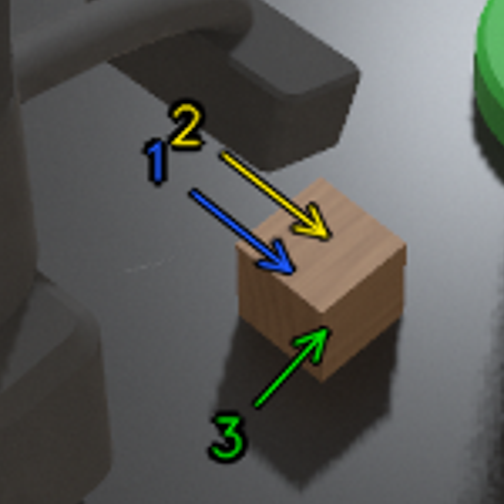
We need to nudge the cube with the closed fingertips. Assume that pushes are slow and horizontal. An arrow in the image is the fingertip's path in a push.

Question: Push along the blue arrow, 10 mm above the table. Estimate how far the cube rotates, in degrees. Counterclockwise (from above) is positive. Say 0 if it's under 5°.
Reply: 0
